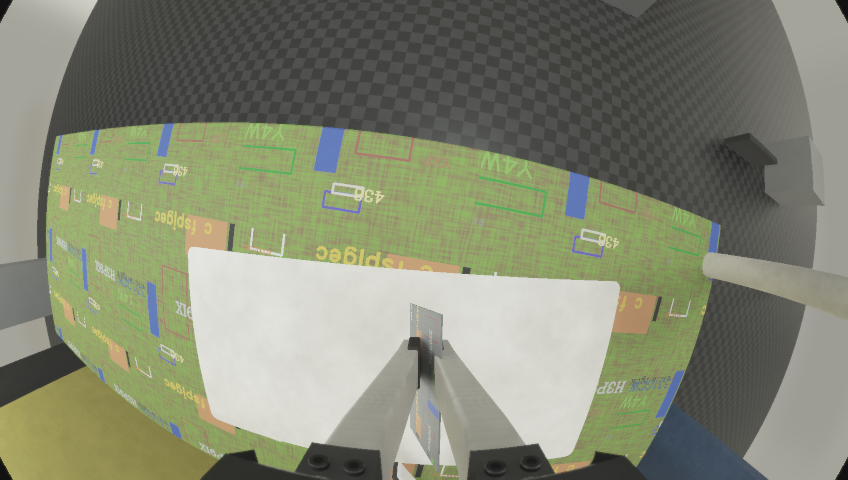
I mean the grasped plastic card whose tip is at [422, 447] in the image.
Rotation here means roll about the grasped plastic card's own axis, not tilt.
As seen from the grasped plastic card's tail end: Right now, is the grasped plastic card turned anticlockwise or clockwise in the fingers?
Anticlockwise

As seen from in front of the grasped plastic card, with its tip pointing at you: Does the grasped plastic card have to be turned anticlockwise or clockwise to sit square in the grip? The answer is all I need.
Anticlockwise
